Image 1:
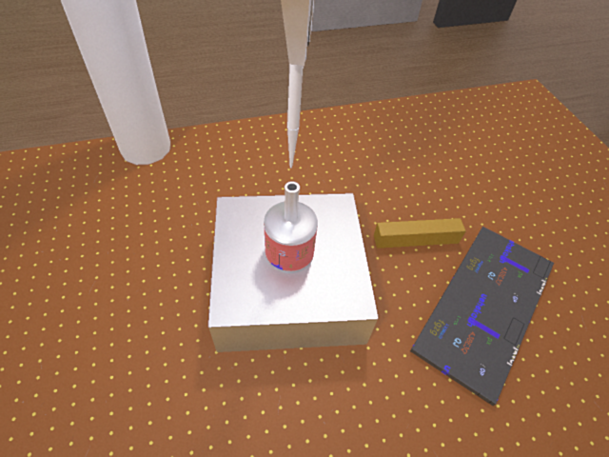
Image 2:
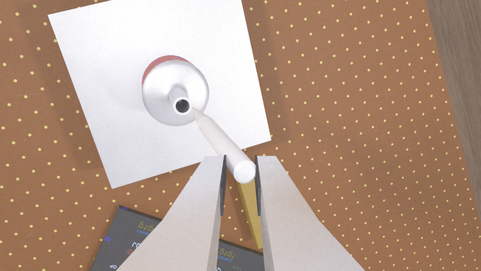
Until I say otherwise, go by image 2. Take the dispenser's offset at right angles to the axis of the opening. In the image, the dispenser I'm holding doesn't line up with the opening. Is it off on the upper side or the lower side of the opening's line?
upper
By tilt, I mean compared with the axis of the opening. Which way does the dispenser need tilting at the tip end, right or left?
Right
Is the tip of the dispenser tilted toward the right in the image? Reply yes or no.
no
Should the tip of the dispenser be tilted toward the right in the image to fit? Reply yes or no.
yes
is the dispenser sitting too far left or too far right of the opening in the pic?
too far right
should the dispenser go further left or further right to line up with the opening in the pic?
further left
